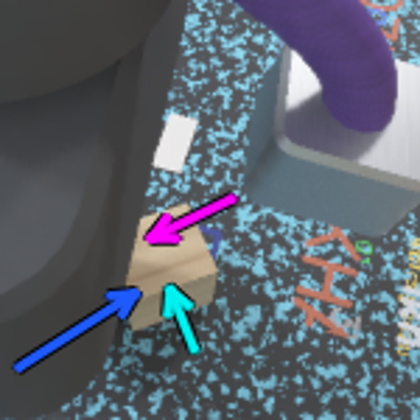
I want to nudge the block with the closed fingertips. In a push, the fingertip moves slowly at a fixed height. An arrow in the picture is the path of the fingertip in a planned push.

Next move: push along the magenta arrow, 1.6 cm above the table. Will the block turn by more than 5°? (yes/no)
yes
